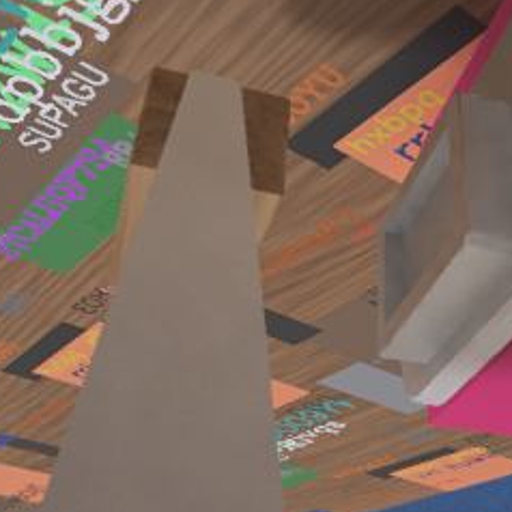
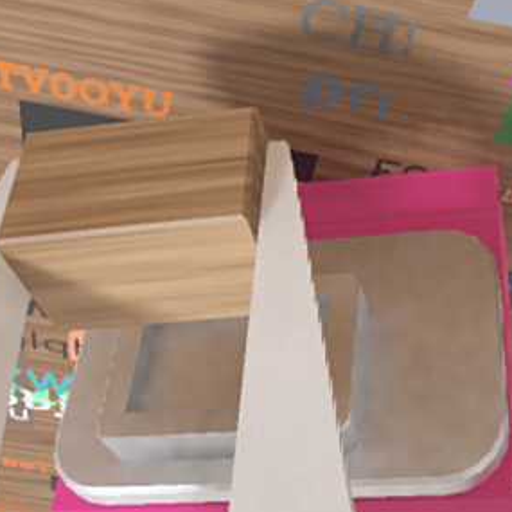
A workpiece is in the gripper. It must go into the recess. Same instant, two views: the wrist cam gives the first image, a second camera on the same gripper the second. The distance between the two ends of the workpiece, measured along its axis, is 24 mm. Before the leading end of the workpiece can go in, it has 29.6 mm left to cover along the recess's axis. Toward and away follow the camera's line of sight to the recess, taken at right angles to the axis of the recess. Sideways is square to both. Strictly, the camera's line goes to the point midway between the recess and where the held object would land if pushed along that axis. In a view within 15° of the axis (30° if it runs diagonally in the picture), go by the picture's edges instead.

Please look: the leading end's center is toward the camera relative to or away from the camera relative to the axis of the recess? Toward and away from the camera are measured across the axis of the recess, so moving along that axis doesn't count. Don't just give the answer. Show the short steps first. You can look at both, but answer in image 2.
Image 2: leading end at (178, 268), recess at (230, 352)
Image 1: leading end at (263, 208), recess at (414, 231)
Let g be the gap along the axis, d the offset away from image 2's camera, and s the offset to the right in image 2
s ≈ -0.3 mm
In image 2 it looks 16.1 mm out along the axis: 0.58 g + 0.81 d = 16.1
In image 1 it looks 28.0 mm out along the axis: 0.96 g + 0.27 d - 0.11 s = 28.0
Solving: g = 29.5 mm, d = -1.2 mm
Final answer: Toward
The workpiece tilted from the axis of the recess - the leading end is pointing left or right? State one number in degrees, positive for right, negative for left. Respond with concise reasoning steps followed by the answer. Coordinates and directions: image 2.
Leading end at (178, 268)
20 mm back along its center line: (138, 190)
If it were straight, that would be at (132, 190)
The difference has a component of 4.8 px right
At about 6.88 px/mm, that's 4.8 / 6.88 = 0.7 mm
Its back end leans asin(0.7 / 20) = 2° that way, so its leading end points left
Final answer: -2
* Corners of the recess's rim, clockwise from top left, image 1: (448, 125), (454, 230), (384, 326), (384, 231)
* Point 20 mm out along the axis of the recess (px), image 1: (313, 212)
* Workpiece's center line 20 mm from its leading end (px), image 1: (153, 185)
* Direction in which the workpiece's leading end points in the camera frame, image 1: [0.95, 0.21, 0.24]
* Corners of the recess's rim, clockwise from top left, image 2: (148, 307), (331, 294), (323, 402), (125, 412)
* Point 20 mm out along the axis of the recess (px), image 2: (195, 294)
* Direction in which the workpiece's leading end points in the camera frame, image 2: [0.16, 0.62, 0.76]
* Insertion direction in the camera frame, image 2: [0.20, 0.62, 0.76]
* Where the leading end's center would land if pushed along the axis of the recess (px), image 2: (232, 358)
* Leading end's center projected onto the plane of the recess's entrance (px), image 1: (415, 235)
